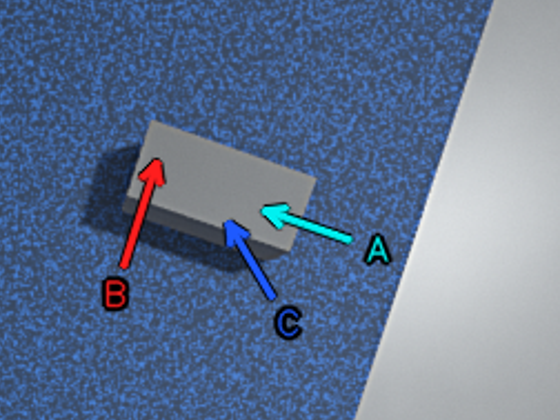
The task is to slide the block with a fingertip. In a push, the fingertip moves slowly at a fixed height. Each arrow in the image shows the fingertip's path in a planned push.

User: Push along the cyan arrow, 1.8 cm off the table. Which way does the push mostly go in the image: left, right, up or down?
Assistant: left

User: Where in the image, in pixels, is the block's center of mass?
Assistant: [214, 195]

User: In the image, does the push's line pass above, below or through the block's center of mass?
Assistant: Through it

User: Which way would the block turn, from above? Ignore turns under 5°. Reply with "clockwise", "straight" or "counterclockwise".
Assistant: straight
